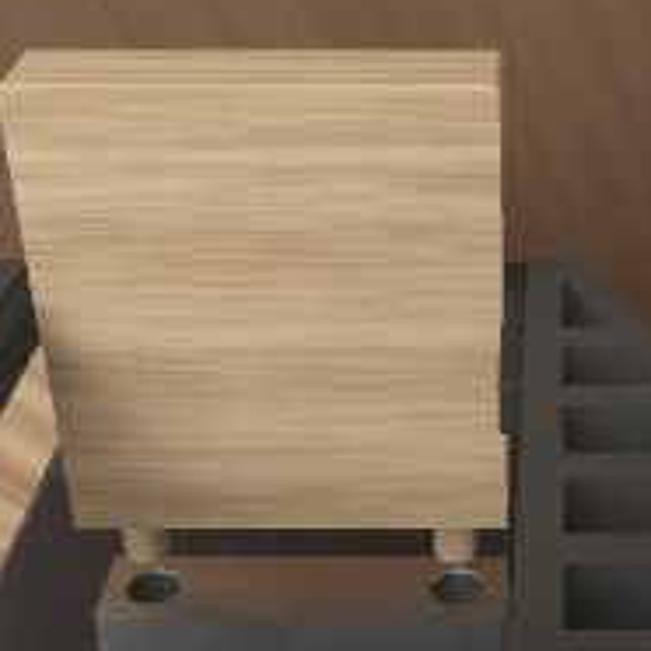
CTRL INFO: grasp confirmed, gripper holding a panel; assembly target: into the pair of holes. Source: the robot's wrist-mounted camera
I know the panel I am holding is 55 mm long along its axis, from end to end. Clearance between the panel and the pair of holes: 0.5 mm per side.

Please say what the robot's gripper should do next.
It's lined up and straight, so guide it straight in.

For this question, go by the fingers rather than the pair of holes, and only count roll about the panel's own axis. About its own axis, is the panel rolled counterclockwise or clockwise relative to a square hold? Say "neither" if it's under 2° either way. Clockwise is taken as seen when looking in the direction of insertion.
neither

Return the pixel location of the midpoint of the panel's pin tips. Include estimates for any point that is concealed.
x=302, y=554

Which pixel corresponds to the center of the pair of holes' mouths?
x=305, y=586

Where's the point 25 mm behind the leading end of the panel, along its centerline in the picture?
x=282, y=352

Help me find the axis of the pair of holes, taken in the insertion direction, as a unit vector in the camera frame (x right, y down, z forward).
[0.00, 0.87, 0.50]

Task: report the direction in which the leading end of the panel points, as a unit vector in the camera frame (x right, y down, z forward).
[0.00, 0.87, 0.50]

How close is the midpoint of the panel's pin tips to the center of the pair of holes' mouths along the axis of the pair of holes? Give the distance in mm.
4.3 mm

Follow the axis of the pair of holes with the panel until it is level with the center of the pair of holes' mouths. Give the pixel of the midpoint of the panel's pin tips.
x=305, y=586

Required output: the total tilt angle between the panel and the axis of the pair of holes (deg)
0°
